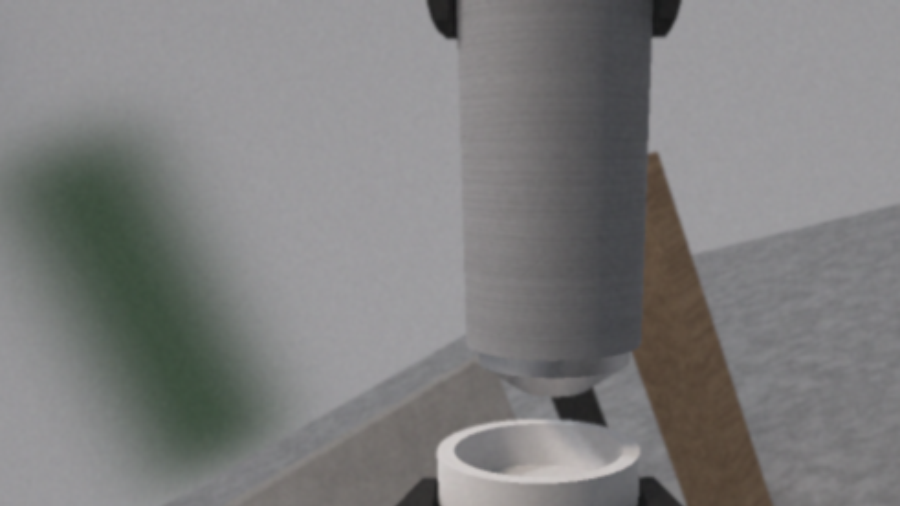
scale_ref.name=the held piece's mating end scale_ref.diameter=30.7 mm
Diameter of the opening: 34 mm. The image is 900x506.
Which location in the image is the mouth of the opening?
(538, 447)
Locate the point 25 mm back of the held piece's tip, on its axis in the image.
(553, 263)
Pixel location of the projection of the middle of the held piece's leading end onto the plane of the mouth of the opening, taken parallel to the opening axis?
(553, 436)
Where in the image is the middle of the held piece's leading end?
(553, 387)
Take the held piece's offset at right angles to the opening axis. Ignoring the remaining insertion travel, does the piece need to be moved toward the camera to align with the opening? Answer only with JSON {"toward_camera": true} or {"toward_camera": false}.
{"toward_camera": true}
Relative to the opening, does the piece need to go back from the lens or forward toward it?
Forward toward the lens, 7.5 mm.
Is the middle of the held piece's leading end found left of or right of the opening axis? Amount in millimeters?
Right, 3.0 mm
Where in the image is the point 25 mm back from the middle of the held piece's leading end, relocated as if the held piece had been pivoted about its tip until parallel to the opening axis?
(553, 263)
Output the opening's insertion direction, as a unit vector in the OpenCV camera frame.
[0.00, 0.95, 0.32]
